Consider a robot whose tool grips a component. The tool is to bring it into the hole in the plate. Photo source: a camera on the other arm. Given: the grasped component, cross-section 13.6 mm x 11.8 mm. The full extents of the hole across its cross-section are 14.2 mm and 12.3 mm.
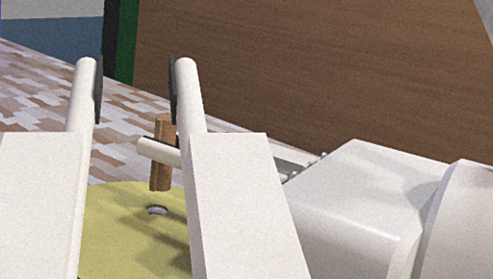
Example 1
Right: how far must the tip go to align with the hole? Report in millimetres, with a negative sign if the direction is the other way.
-0.2

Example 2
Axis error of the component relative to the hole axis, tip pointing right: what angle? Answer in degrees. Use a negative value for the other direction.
0

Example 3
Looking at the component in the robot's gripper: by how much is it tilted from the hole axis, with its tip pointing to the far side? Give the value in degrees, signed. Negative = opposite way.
0

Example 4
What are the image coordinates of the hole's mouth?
[157, 209]

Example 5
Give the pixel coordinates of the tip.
[159, 187]

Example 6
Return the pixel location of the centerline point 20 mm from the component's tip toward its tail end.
[163, 152]

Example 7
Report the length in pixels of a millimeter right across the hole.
1.8

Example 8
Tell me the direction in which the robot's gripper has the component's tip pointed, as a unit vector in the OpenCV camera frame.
[-0.09, 0.97, 0.24]

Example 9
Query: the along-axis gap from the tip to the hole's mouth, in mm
13.2 mm

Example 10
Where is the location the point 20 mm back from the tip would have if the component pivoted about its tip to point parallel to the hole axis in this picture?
[163, 152]

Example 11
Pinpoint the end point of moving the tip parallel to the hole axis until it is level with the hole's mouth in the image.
[157, 209]
